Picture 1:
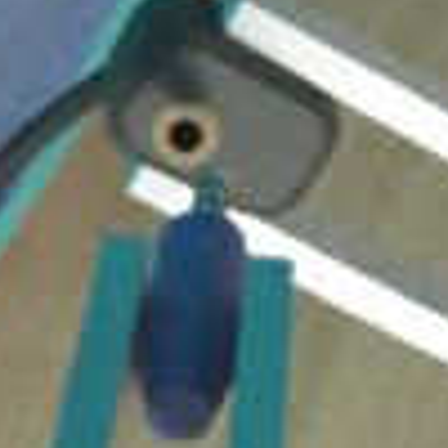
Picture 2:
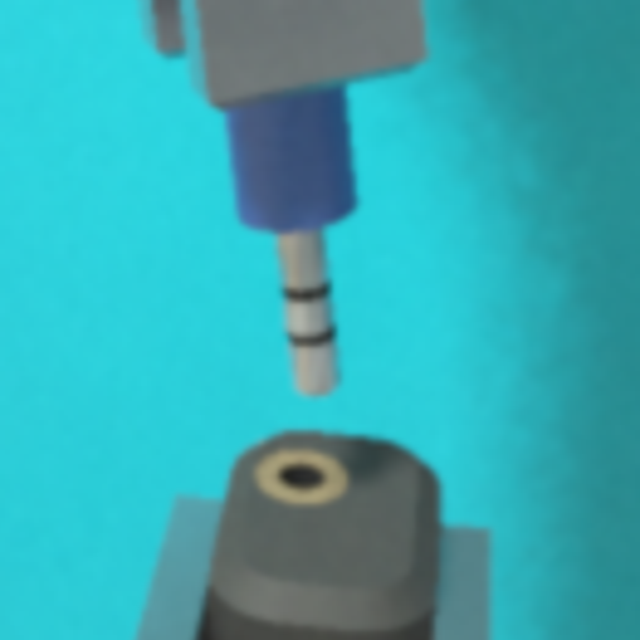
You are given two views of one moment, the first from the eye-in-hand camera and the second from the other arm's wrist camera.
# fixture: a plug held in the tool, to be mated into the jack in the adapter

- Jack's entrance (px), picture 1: x=185, y=135
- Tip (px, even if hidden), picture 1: x=214, y=173
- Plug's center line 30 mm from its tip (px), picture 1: x=188, y=346
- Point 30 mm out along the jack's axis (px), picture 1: x=201, y=255
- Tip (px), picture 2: x=318, y=388
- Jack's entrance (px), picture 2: x=301, y=477
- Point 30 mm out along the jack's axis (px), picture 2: x=331, y=110
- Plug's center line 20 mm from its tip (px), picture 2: x=288, y=126
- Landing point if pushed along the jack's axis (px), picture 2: x=309, y=496
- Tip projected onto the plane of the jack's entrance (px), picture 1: x=208, y=139
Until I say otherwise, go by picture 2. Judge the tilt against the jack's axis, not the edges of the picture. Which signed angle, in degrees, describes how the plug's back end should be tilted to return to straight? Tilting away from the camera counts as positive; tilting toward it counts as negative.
-4°
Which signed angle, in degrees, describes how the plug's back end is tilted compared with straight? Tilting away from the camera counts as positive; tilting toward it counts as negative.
+4°
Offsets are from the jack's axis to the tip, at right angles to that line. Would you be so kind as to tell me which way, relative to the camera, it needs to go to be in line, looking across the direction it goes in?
Away from the camera
